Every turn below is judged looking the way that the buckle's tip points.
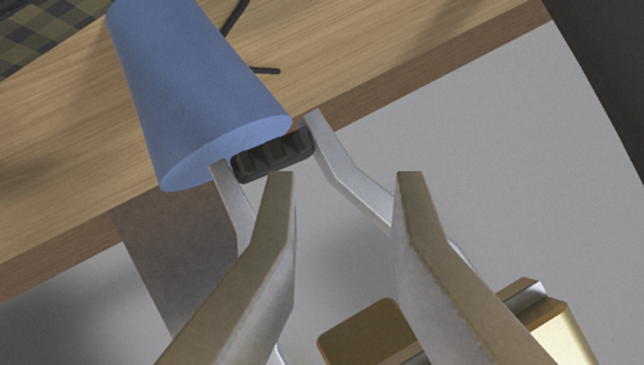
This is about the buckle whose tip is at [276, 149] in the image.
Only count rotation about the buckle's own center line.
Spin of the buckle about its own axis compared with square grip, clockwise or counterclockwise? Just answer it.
counterclockwise

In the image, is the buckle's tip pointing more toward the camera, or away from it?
toward
